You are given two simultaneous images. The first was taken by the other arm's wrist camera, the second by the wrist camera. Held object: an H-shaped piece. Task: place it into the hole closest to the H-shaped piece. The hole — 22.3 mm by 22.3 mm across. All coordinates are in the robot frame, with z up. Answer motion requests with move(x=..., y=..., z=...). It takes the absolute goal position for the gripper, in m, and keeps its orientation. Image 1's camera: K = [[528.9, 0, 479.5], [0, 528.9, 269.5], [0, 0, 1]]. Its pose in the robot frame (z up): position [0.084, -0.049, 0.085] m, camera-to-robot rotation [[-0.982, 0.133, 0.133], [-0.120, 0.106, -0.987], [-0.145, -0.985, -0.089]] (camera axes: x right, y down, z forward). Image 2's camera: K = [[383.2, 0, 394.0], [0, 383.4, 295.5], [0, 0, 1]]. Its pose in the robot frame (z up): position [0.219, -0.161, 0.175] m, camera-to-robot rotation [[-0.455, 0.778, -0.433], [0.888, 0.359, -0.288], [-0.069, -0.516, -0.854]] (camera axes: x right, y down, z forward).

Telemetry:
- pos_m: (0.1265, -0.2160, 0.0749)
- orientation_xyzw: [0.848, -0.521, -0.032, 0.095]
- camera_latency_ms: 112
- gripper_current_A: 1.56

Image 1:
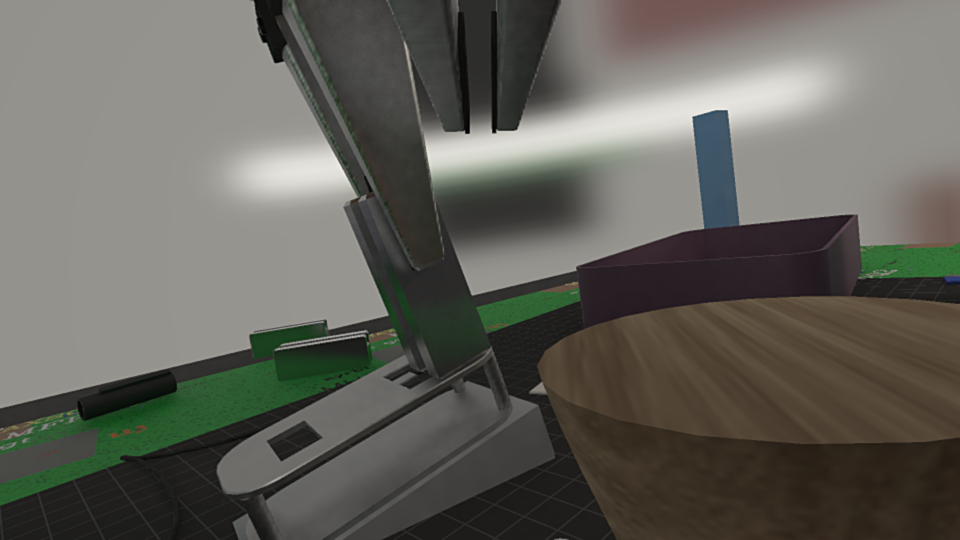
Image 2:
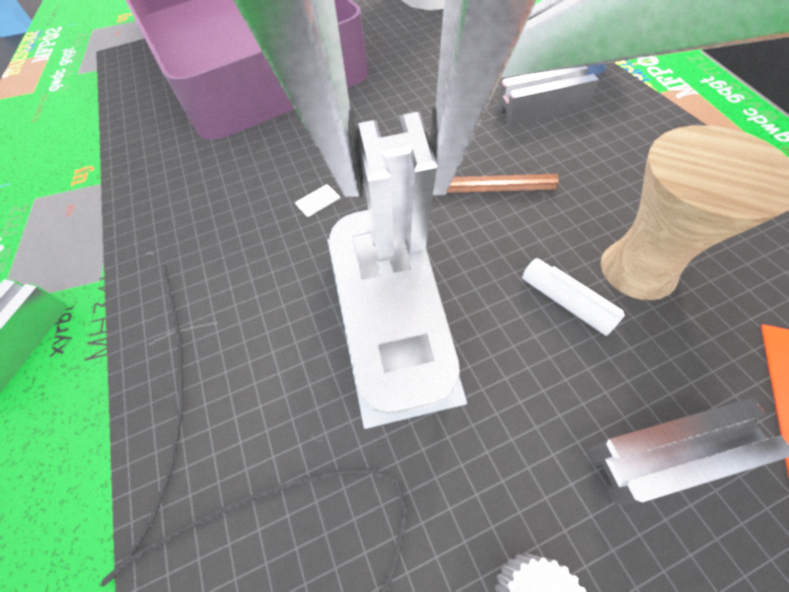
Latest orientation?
[0.848, -0.521, -0.032, 0.095]
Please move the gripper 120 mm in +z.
move(x=0.1265, y=-0.2160, z=0.1949)
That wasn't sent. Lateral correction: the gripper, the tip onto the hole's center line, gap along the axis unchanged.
move(x=0.1369, y=-0.2187, z=0.0735)
